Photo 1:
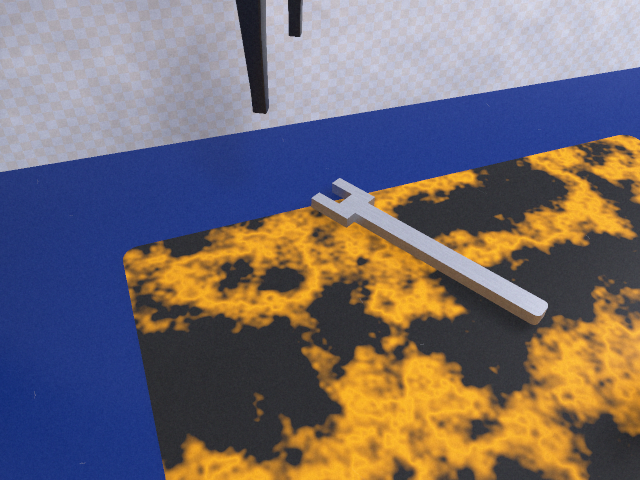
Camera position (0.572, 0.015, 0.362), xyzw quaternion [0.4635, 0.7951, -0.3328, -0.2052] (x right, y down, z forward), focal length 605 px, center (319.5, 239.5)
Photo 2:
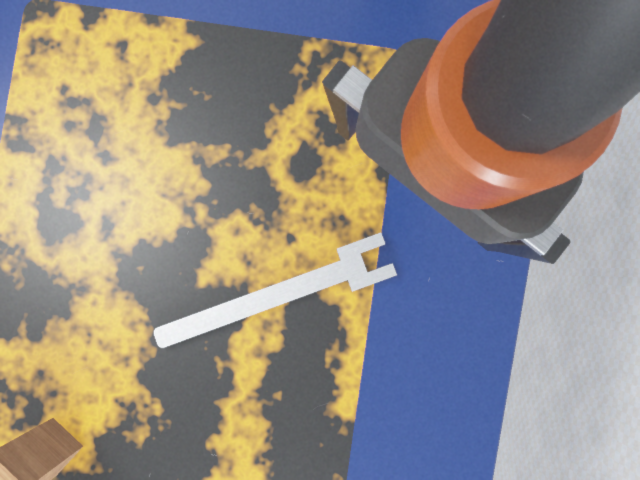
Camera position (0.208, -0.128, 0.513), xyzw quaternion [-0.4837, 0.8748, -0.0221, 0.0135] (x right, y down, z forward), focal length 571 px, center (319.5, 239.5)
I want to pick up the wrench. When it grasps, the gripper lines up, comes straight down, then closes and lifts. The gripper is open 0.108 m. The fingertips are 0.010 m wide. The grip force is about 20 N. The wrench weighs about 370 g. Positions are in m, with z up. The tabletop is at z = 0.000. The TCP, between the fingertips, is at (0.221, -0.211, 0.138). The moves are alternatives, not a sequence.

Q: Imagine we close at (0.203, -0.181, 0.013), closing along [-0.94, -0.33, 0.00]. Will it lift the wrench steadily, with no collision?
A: No

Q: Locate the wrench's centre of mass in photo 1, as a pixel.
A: (413, 242)

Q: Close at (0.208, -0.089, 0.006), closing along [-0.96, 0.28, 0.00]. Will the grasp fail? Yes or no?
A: No

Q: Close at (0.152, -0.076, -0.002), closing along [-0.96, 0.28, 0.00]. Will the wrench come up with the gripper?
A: No.
